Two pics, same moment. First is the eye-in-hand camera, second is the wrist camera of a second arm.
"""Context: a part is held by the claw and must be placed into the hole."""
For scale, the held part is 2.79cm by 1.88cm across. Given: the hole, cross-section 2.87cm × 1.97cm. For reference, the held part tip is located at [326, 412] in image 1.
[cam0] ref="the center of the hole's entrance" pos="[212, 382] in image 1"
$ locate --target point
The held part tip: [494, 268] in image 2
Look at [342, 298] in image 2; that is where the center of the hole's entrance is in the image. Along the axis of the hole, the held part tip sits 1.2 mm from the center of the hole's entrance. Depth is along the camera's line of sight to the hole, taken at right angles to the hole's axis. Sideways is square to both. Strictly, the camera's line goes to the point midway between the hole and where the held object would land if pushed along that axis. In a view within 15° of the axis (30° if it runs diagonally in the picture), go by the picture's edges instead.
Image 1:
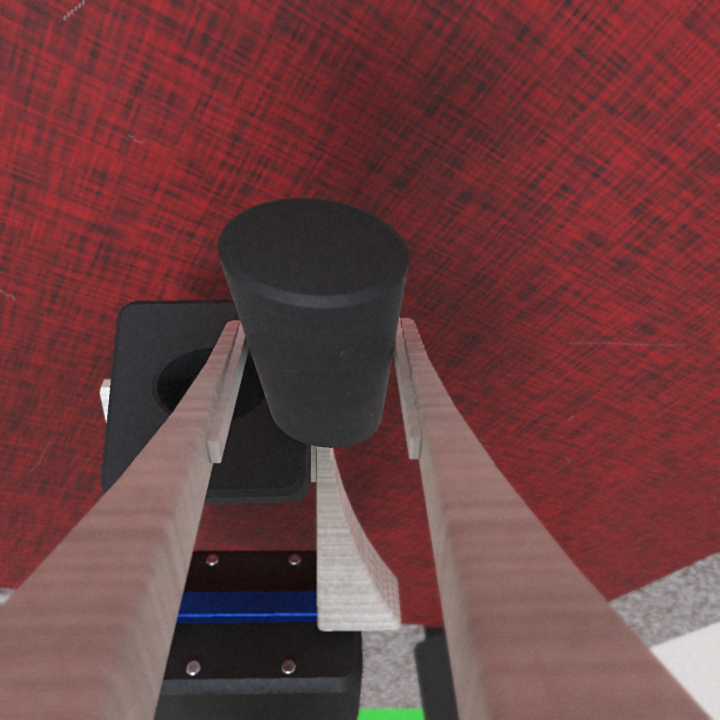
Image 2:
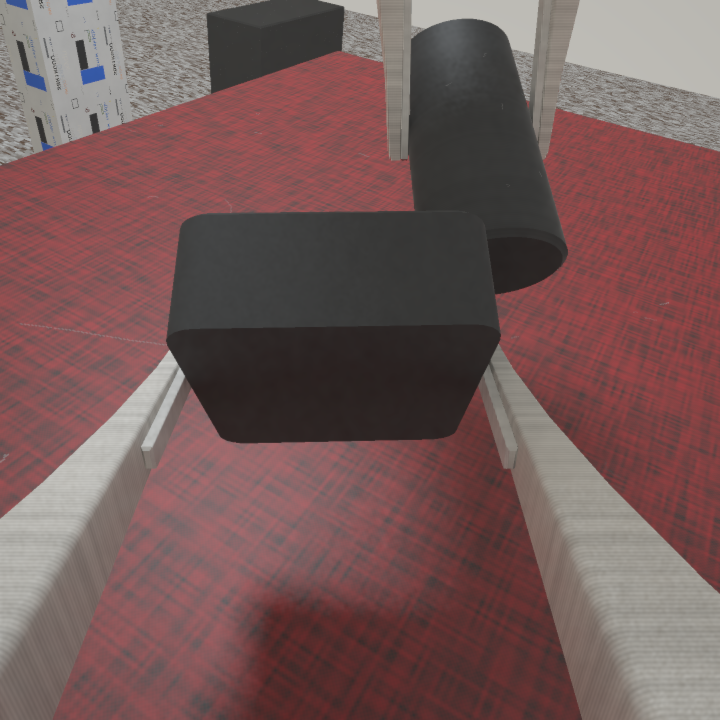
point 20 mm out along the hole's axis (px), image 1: [193, 359]
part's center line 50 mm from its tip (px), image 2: [463, 106]
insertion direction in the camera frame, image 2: [0.03, 0.90, -0.44]
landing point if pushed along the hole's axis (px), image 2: [494, 273]
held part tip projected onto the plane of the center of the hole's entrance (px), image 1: [326, 413]
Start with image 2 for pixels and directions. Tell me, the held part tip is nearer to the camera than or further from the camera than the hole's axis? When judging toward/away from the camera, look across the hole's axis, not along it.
nearer
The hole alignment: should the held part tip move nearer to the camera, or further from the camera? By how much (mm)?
further, 4.1 mm
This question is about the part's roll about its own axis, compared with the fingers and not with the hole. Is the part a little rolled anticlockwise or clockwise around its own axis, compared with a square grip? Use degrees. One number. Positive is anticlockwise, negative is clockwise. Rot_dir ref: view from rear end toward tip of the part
-9
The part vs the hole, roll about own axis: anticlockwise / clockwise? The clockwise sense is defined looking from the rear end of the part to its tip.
clockwise
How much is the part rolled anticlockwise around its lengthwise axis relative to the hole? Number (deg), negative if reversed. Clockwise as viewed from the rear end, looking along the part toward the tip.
-9
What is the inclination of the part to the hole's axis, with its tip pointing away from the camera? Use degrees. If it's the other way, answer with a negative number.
-7
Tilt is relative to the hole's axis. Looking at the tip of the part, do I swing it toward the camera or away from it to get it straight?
Away
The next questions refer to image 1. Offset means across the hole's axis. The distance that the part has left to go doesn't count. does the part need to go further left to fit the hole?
yes
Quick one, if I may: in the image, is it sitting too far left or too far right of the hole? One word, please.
right
